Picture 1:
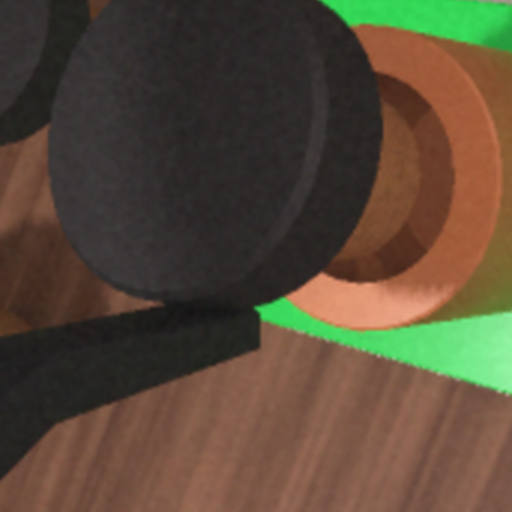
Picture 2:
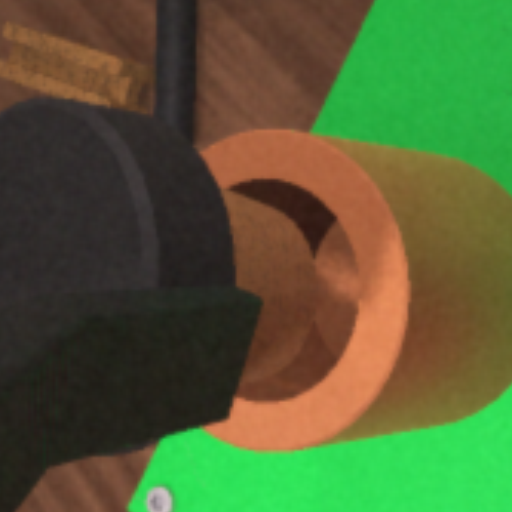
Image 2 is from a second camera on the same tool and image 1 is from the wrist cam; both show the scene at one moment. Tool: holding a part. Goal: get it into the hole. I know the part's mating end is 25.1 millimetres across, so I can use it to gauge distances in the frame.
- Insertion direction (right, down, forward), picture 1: [0.59, 0.06, 0.81]
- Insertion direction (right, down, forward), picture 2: [0.64, 0.02, 0.77]
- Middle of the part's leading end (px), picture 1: (345, 176)
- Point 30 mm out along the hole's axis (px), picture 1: (205, 171)
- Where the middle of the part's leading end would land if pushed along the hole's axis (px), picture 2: (260, 292)
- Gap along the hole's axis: 2.6 mm

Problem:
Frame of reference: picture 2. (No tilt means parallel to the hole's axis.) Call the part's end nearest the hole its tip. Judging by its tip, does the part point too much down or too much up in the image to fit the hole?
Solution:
down

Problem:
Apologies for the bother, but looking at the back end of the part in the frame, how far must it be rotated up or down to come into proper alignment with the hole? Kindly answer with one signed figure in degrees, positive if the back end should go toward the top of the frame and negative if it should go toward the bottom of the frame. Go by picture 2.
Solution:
-3°
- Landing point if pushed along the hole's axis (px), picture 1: (356, 176)
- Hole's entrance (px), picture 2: (260, 290)

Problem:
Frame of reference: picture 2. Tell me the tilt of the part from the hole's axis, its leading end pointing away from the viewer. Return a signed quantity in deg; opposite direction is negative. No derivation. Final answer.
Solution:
-7
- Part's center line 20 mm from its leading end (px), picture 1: (248, 147)
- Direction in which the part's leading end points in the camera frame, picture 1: [0.58, 0.19, 0.79]
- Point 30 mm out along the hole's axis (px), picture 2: (93, 291)
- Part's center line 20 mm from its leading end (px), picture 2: (120, 283)
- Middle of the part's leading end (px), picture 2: (247, 292)
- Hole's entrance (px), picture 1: (358, 176)

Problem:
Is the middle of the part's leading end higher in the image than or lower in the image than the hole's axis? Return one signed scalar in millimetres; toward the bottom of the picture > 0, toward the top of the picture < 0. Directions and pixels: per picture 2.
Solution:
0.2
